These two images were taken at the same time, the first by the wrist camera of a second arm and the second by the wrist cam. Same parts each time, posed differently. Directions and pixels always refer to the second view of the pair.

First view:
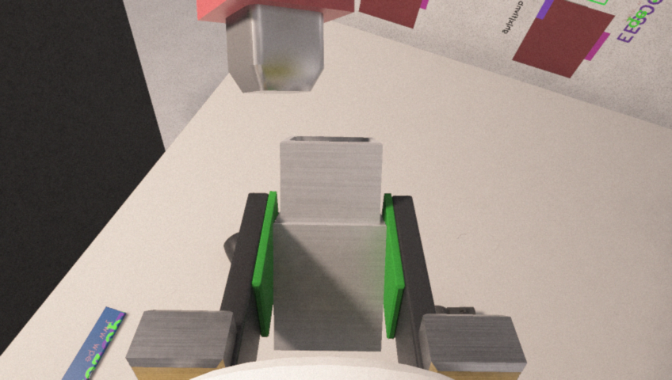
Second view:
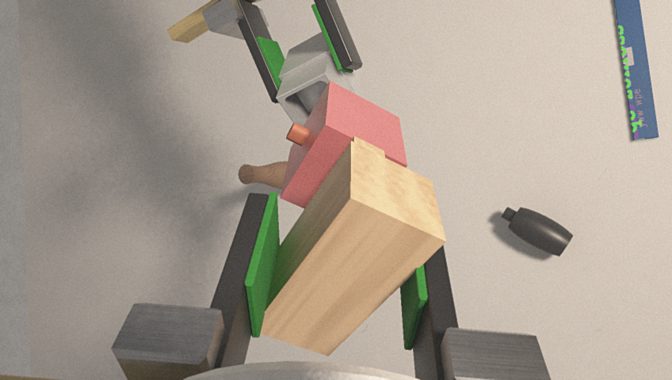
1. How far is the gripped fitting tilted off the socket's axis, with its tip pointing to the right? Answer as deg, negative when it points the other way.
-2

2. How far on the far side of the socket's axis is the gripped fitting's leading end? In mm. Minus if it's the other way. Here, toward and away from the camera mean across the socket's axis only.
-8.7

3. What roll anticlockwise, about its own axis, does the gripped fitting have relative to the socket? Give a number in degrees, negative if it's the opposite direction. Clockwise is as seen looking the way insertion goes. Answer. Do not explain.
32

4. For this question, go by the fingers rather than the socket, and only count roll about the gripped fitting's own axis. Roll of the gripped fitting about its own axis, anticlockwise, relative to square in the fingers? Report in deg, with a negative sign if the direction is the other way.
-26

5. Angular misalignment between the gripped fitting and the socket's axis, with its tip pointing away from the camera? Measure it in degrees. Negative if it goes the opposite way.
1

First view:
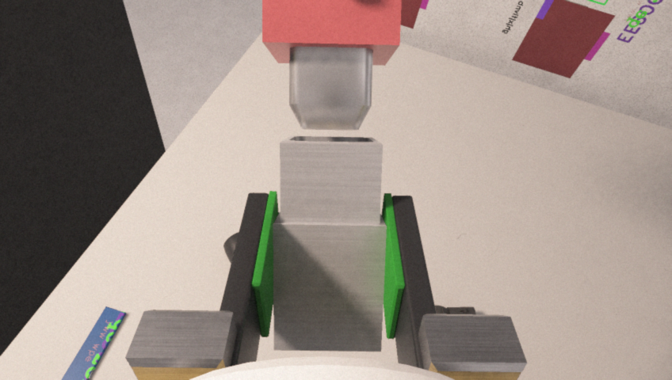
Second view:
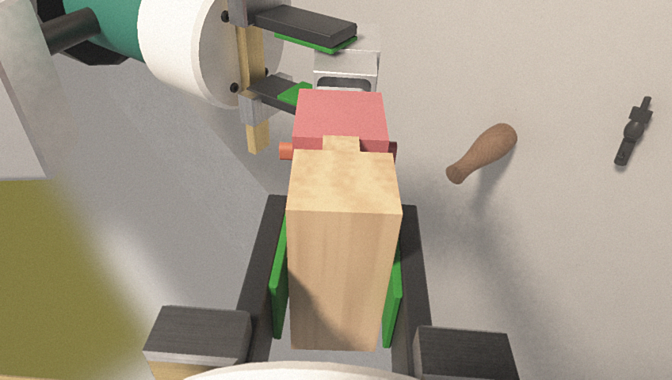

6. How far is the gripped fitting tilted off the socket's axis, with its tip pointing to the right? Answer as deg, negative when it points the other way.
-3

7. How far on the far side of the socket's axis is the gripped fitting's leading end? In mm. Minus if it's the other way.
-0.3

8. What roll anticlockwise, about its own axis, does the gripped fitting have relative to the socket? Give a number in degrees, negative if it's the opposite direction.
0

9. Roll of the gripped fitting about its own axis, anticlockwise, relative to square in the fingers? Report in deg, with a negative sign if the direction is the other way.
0

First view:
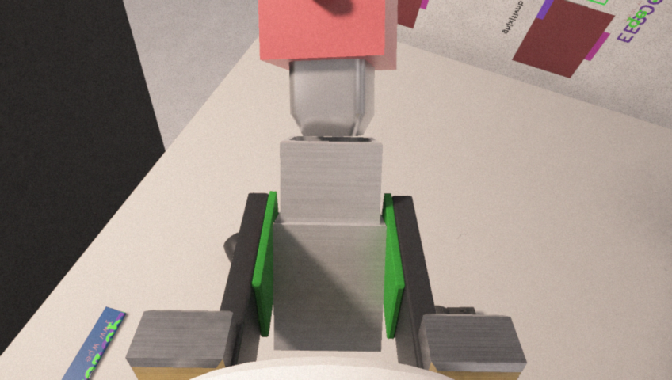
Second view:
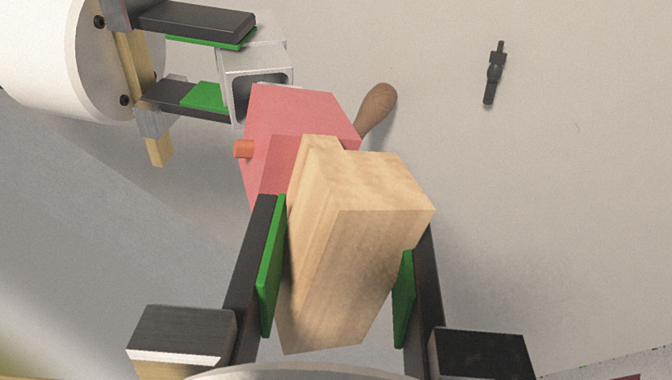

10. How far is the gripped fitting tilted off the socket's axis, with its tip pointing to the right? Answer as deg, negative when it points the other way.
-2

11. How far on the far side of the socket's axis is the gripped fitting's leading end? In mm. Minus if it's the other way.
1.6

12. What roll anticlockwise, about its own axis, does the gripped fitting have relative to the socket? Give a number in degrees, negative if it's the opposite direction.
-14

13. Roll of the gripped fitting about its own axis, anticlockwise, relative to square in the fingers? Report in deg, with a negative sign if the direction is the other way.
-14

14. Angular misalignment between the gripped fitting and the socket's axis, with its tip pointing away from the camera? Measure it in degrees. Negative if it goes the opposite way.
1

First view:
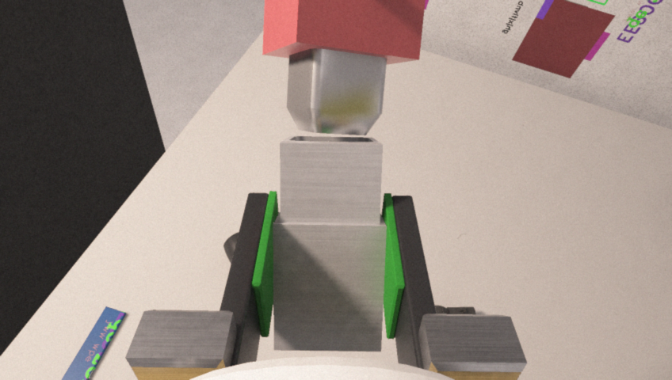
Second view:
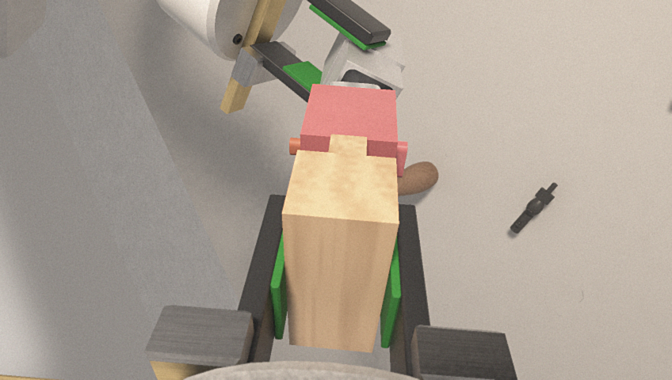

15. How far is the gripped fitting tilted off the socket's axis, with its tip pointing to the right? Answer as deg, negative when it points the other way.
1

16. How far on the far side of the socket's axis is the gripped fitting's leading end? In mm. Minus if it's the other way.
-1.4

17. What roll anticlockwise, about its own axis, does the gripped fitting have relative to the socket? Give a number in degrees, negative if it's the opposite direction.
24

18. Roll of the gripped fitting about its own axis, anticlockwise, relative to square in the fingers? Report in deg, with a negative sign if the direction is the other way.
0

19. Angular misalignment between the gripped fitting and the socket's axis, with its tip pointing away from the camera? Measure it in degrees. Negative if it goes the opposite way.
-3

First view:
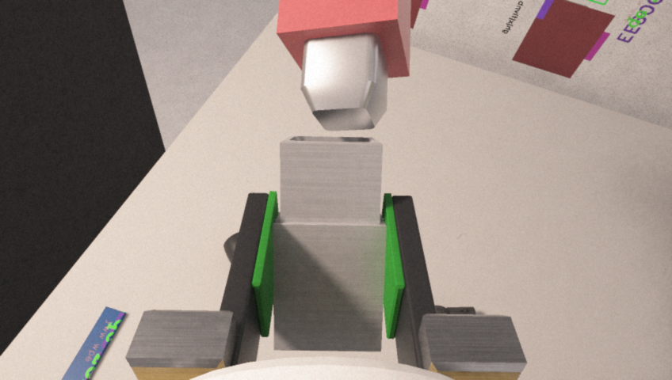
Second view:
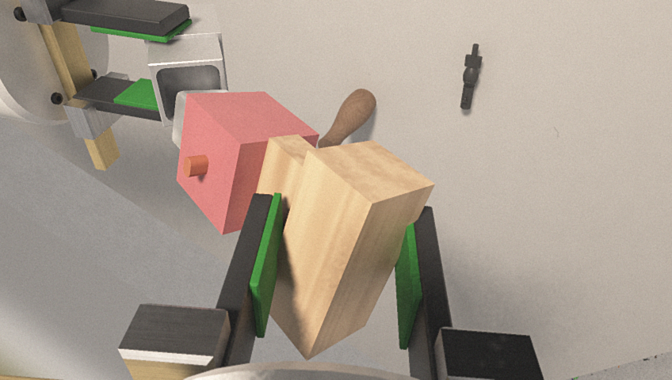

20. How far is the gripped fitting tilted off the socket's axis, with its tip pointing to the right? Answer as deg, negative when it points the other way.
-24

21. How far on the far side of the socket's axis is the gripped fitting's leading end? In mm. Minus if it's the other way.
3.2

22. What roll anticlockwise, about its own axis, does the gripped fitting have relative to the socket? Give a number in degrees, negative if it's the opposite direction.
-17

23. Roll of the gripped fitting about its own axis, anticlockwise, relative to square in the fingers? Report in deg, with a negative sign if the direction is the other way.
-19

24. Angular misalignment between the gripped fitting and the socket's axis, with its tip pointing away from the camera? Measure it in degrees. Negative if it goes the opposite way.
-1
